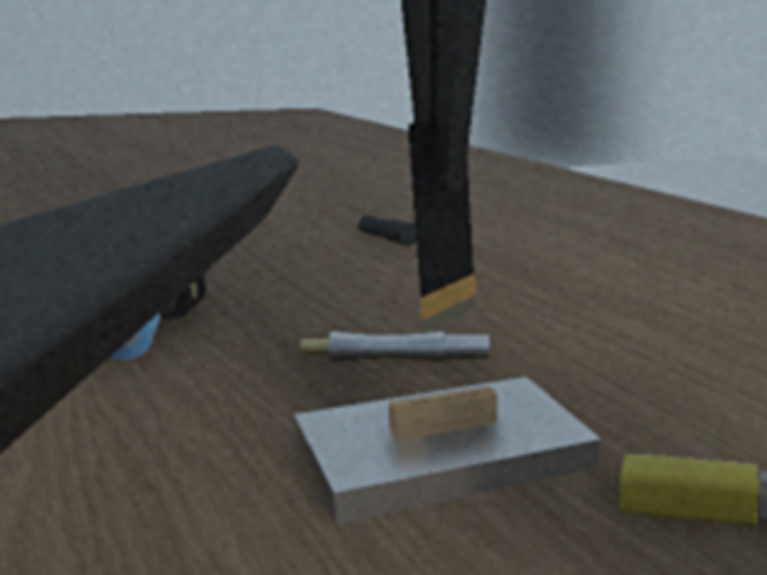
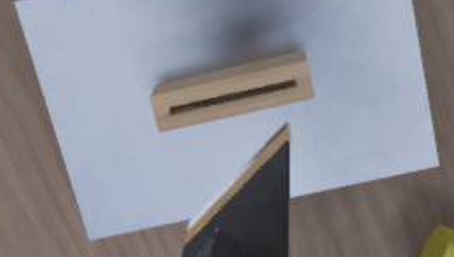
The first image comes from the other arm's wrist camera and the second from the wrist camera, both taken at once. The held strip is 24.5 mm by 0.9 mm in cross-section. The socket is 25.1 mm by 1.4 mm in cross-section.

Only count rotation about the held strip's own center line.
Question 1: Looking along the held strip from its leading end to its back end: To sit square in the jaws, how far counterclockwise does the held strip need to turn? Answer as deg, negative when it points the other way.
-6

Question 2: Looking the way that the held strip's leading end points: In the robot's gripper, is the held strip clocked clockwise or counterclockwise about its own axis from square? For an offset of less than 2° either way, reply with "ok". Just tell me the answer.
Clockwise

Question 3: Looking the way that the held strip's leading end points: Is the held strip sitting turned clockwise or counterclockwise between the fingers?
Clockwise
